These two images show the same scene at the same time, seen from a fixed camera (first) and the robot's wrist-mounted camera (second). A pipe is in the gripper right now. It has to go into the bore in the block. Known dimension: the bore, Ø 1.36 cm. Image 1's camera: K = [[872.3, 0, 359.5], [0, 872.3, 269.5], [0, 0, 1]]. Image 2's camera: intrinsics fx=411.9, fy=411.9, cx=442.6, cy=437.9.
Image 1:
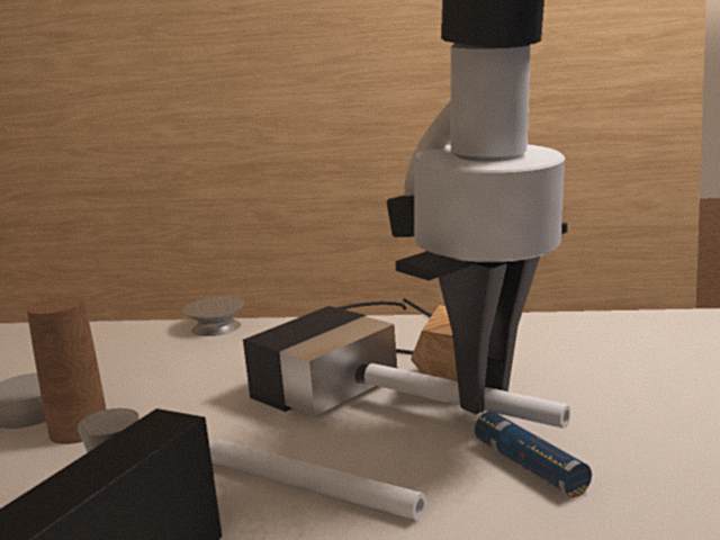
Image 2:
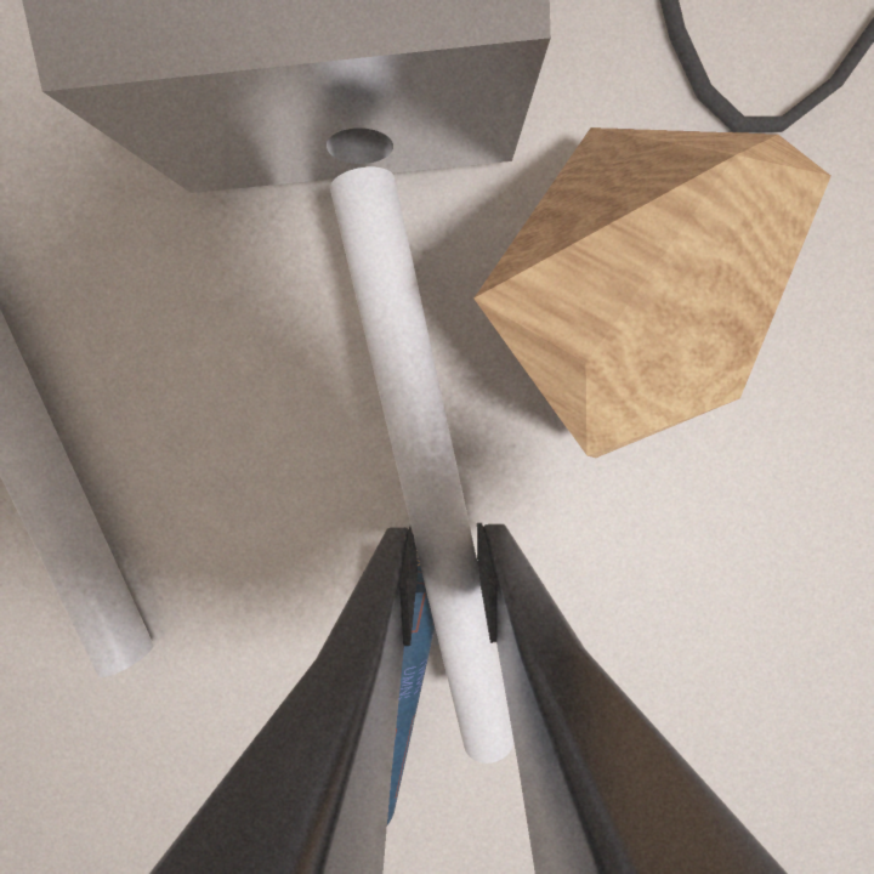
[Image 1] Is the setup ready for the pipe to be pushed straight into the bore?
Not yet. Tilt the pipe's tail end 4 degrees toward the bottom of the picture and 6 degrees nearer to the camera, pivoting on its tip. Move the pipe 1.8 mm toward the bottom of the picture and 1.1 mm further from the camera. Then slide it straight in.
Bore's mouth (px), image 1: (362, 374)
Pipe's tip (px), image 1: (370, 373)
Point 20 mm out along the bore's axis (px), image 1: (385, 381)
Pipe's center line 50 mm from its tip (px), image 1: (437, 388)
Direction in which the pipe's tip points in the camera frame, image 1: [-0.79, -0.10, 0.60]
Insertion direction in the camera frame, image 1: [-0.71, -0.15, 0.69]
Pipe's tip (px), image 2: (362, 184)
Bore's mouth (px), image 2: (360, 147)
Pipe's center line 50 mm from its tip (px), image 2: (417, 423)
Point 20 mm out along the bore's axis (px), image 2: (371, 250)
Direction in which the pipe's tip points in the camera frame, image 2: [-0.21, -0.97, -0.15]
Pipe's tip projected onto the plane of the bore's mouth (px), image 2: (358, 141)
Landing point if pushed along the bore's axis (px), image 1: (362, 371)
